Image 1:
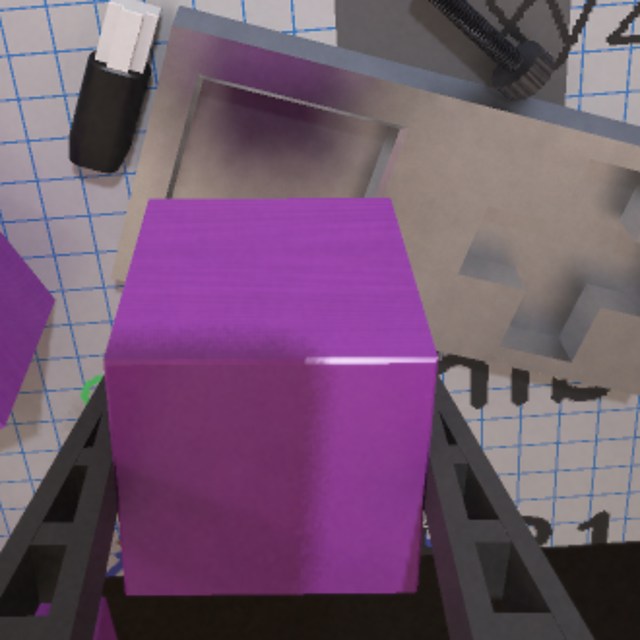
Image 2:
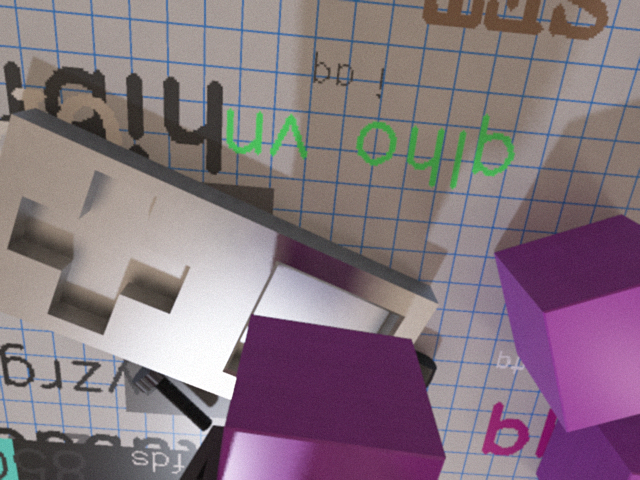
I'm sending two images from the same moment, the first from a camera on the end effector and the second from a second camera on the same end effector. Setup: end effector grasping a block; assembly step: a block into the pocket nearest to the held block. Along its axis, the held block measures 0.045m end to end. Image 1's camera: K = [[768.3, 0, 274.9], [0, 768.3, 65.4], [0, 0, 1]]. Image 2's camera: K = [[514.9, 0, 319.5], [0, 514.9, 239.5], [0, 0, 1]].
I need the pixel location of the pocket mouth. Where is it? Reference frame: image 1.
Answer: [275, 193]
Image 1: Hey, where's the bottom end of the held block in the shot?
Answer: [270, 297]
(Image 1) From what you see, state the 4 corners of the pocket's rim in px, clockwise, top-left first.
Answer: [202, 81], [401, 131], [340, 293], [157, 251]
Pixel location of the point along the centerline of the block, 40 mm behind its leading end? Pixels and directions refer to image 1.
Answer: [271, 457]
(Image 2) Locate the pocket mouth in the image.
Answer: [311, 345]
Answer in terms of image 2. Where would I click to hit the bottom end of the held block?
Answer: [317, 390]
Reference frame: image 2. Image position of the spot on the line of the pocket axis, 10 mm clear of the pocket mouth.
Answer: [311, 360]
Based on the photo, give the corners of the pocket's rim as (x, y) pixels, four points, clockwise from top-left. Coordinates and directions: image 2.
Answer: [278, 265], [400, 318], [340, 414], [226, 370]
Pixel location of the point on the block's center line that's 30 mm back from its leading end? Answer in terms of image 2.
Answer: [317, 468]
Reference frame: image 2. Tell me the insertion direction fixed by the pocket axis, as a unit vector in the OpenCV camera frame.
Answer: [-0.01, -0.37, 0.93]
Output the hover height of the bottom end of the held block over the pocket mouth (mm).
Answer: 32.4 mm
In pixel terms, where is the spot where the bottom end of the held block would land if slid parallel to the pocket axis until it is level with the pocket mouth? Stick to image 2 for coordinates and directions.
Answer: [317, 333]
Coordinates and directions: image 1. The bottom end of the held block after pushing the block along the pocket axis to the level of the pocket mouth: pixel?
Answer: [270, 212]
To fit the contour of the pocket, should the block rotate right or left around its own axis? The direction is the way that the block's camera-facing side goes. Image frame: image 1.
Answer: right
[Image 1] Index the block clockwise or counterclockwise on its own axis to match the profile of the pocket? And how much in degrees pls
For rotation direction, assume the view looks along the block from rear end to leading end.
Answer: clockwise, 16°
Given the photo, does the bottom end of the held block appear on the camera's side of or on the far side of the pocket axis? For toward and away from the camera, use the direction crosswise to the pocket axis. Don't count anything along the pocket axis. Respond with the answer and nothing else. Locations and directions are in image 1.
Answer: far side
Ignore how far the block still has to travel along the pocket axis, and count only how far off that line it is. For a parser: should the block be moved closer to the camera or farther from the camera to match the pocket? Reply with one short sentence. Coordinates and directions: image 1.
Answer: It should be moved closer to the camera.
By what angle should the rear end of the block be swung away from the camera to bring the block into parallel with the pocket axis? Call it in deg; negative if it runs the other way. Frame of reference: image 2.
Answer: -1
